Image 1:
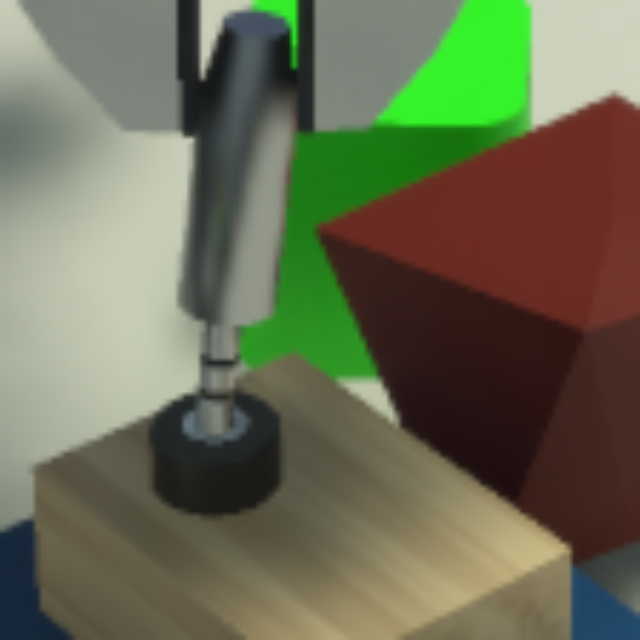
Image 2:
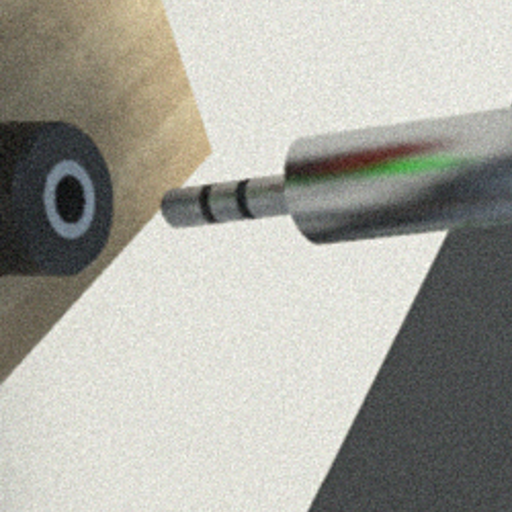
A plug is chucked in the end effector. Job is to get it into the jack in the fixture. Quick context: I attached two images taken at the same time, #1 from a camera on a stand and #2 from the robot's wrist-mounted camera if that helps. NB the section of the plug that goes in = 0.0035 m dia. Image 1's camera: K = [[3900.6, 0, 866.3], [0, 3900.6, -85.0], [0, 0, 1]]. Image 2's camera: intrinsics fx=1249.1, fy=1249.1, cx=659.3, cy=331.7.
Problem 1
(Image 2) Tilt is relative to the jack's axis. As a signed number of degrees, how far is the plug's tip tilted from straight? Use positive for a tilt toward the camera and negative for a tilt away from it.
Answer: -3°
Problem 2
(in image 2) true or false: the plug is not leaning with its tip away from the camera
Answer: false
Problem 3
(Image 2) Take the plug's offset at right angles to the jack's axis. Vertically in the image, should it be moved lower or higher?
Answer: Higher
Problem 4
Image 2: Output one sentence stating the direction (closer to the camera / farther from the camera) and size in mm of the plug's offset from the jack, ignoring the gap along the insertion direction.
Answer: The plug is 7 mm farther from the camera.
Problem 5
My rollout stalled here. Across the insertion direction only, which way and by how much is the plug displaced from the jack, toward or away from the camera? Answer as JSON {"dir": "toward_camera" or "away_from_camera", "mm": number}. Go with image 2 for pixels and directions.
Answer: {"dir": "away_from_camera", "mm": 7}
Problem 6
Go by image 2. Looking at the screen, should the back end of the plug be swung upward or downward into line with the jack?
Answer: downward
